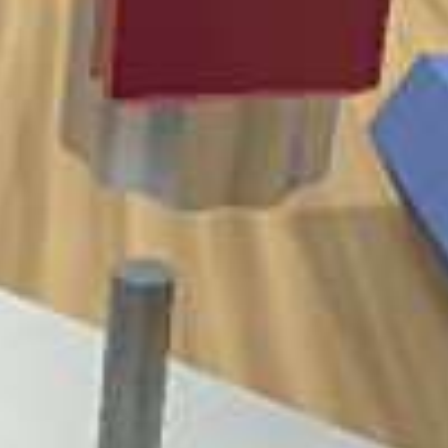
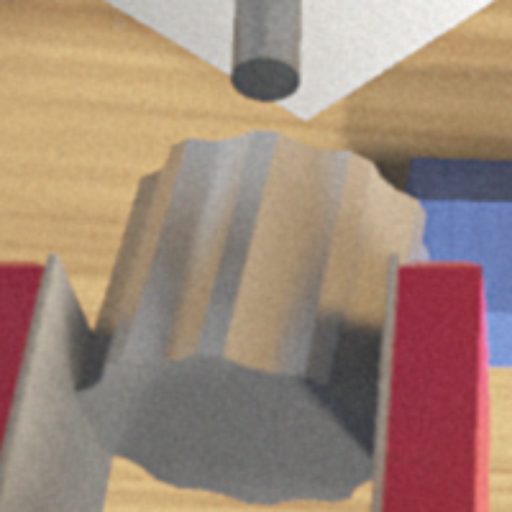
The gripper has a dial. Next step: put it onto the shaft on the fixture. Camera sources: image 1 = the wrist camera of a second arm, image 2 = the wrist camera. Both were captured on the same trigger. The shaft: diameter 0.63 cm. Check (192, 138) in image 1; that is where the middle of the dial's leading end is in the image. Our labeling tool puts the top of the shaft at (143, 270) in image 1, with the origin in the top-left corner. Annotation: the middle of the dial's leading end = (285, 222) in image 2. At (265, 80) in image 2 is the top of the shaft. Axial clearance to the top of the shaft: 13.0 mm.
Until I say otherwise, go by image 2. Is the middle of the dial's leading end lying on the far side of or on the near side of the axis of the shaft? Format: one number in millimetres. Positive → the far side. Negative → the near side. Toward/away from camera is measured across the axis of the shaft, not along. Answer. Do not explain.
3.9
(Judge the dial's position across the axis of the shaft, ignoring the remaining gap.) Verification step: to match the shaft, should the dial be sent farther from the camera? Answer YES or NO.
NO
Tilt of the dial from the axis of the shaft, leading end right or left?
right
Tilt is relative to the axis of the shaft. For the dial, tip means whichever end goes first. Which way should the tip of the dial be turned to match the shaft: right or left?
Left
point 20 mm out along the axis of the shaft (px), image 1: (159, 74)
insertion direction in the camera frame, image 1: [-0.03, 0.94, 0.34]
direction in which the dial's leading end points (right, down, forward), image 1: [-0.04, 0.87, 0.49]
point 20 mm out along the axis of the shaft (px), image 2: (258, 263)
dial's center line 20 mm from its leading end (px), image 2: (238, 423)
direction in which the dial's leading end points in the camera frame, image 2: [0.09, -0.81, 0.58]
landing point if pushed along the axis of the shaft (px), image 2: (288, 108)
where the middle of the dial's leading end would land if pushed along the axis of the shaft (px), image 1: (181, 262)
